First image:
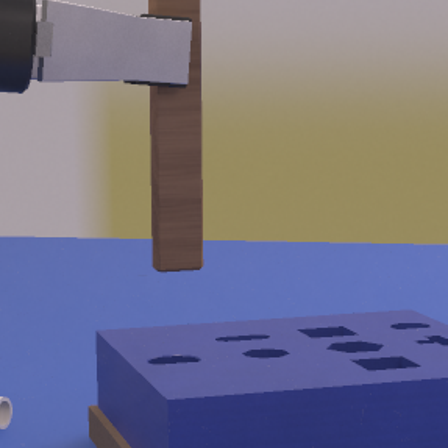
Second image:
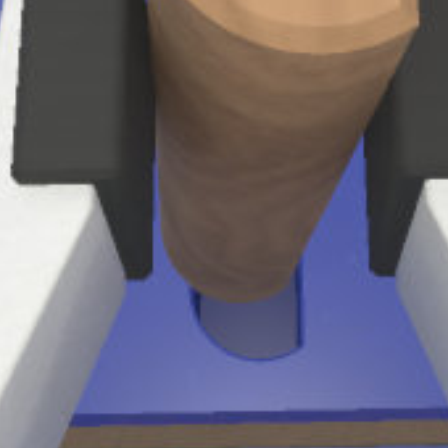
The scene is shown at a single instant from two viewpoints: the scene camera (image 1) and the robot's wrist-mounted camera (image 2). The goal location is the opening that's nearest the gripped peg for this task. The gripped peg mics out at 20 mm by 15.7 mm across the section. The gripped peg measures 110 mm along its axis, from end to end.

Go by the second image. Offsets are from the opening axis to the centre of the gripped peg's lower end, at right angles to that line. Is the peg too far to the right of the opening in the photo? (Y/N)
N
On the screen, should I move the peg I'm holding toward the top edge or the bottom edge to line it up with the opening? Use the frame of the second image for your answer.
bottom
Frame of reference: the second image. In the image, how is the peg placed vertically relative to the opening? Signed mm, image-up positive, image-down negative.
+3 mm
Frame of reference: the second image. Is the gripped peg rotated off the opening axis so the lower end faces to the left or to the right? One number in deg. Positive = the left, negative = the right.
+3
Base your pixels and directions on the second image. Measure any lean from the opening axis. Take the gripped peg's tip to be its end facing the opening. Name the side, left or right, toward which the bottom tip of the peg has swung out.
left
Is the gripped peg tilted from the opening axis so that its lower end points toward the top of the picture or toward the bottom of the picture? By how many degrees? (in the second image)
0°
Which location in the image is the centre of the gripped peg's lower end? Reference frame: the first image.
(177, 269)
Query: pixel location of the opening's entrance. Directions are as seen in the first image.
(173, 360)
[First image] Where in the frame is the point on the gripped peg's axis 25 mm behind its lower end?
(177, 205)
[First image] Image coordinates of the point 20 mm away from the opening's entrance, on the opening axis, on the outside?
(172, 309)
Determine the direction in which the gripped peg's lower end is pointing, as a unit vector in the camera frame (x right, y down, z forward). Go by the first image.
[0.01, 0.99, 0.17]
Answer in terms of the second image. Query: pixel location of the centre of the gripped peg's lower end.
(239, 224)
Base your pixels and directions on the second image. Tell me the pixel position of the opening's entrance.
(260, 287)
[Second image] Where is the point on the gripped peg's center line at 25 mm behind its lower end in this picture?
(248, 184)
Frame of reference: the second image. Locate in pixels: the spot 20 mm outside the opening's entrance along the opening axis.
(260, 267)
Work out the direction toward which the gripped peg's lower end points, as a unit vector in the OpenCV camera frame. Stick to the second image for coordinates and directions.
[-0.07, 0.36, 0.93]
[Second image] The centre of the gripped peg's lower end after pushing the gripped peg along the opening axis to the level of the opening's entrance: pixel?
(243, 267)
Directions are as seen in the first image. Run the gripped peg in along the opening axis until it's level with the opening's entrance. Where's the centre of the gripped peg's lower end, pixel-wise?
(179, 358)
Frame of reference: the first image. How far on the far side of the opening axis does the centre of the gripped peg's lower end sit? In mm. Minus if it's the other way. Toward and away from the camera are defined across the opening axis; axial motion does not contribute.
+3
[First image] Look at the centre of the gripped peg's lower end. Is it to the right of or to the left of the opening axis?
Right
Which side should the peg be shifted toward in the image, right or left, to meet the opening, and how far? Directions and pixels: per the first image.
Left, 2 mm
